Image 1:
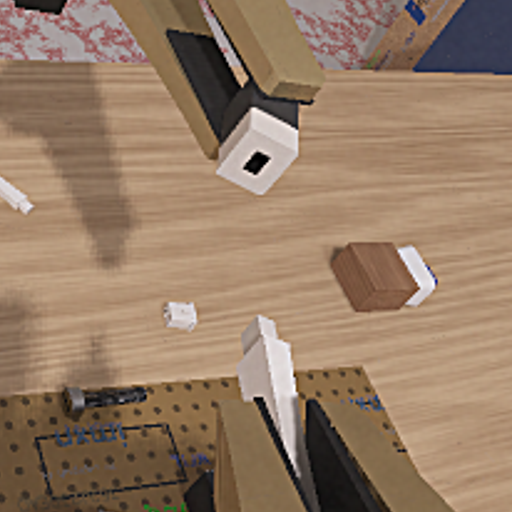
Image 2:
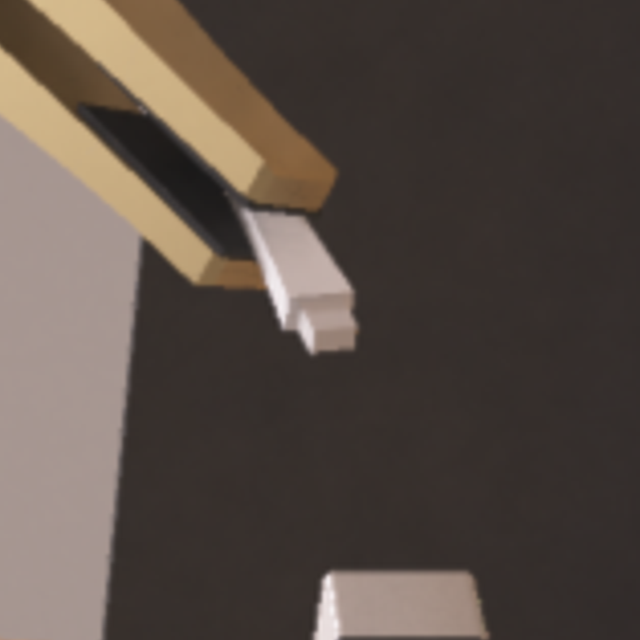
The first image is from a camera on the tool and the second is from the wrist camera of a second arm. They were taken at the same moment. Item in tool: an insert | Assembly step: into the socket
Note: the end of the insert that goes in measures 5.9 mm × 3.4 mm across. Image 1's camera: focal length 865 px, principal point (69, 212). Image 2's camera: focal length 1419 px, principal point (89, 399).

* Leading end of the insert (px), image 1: (256, 327)
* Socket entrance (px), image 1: (256, 163)
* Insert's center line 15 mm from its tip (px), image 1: (268, 389)
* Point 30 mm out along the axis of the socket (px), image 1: (249, 256)
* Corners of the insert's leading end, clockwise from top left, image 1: (257, 313), (273, 320), (256, 340), (240, 334)
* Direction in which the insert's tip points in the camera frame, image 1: [0.04, -0.59, 0.81]
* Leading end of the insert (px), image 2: (334, 339)
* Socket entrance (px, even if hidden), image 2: (391, 612)
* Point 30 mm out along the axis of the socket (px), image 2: (356, 418)
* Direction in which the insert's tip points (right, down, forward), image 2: [0.15, 0.58, -0.80]
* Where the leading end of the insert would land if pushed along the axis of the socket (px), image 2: (384, 627)
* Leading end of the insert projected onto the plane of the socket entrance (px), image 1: (266, 166)

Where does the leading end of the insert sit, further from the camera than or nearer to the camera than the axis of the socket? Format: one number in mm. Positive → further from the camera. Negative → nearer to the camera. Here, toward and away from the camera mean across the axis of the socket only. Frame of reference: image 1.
0.7

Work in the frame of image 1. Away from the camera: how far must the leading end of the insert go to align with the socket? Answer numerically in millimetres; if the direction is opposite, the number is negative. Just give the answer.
-0.7

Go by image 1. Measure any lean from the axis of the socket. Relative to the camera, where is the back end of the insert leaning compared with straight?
Toward the camera

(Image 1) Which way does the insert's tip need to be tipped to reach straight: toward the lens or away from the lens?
Toward the lens, by 5°.

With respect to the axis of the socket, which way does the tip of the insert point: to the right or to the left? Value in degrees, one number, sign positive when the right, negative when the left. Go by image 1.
-10

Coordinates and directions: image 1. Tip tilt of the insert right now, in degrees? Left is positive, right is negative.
+10°

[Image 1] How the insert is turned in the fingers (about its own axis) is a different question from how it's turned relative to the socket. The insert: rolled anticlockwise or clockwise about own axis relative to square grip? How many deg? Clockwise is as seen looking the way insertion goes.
26° clockwise

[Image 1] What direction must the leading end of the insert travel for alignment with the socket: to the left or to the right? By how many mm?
2.2 mm left

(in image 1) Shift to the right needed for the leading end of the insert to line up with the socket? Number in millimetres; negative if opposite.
-2.2

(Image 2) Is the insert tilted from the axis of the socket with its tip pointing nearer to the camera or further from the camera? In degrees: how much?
3° nearer
